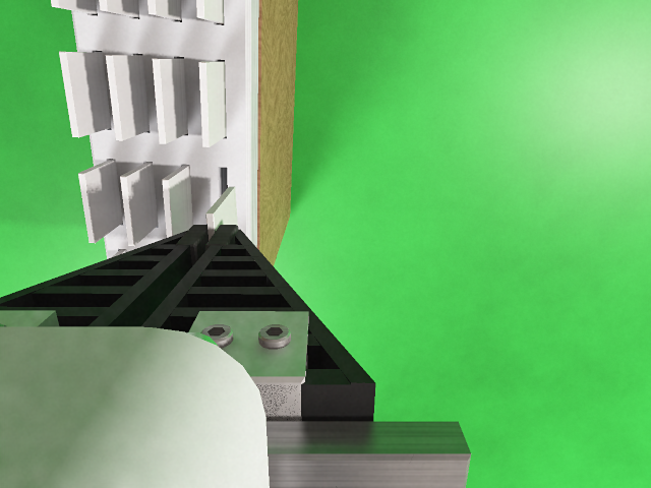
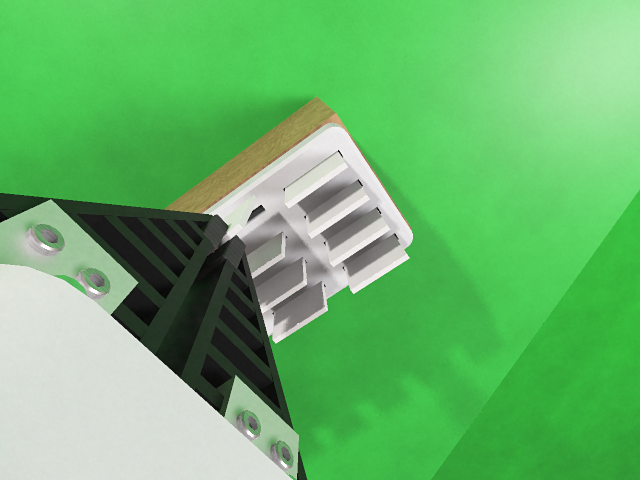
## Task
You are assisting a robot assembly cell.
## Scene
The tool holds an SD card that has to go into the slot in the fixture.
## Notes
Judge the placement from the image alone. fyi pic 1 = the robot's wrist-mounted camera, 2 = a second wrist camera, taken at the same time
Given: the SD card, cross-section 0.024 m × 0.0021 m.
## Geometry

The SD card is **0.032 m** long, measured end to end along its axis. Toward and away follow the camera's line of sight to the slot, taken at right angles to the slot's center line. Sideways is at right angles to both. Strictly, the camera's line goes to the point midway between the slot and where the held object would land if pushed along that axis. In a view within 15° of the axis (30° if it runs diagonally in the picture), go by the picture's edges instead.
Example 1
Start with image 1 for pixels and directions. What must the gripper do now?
Tilt the SD card's back end 3° to the left and 2° toward the bottom of the picture, pivoting on its leading end. Twist it 3° clockwise, as seen from its back end. Shift the SD card 6.1 mm to the left and 3.7 mm toward the top of the picture. Then push it straight in.
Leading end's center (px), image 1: [234, 220]
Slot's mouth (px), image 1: [223, 201]
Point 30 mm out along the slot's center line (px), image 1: [198, 230]
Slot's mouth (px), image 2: [237, 226]
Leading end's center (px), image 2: [230, 216]
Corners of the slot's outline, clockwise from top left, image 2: [209, 241], [261, 204], [266, 211], [214, 247]
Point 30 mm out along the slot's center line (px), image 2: [227, 257]
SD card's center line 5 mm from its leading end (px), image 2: [227, 221]
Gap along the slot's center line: 10.1 mm
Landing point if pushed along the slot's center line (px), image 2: [233, 208]
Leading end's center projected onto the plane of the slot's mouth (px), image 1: [240, 210]
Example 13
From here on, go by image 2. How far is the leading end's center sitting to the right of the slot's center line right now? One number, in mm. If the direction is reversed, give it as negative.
-3.6
